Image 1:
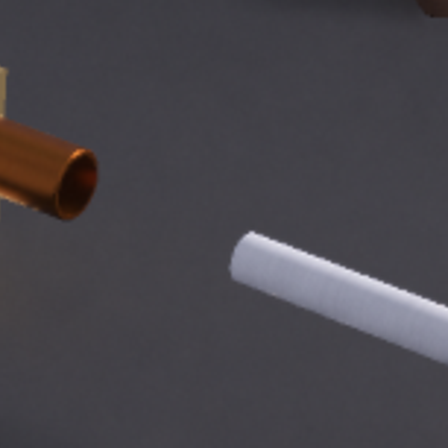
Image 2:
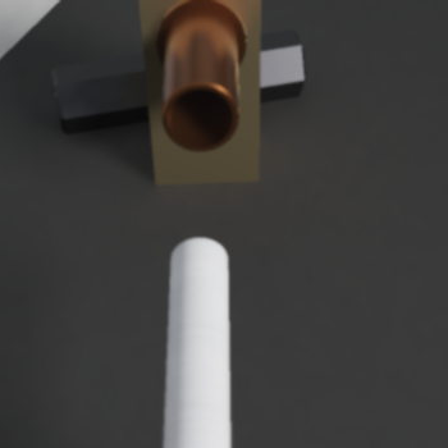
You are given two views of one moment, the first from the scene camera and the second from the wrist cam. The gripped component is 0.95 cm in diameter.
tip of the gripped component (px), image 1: (244, 256)
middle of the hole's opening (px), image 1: (77, 185)
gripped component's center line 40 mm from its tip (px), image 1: (429, 329)
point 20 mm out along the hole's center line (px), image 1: (160, 217)
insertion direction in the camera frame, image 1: [-0.77, -0.24, 0.59]
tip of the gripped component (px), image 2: (199, 260)
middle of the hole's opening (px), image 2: (200, 119)
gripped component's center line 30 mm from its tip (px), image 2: (197, 394)
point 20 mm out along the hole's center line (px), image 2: (199, 183)
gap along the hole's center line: 39 mm
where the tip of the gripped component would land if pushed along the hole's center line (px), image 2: (200, 125)
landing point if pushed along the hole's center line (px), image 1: (77, 192)
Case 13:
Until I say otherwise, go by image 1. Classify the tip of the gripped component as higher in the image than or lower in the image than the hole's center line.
lower
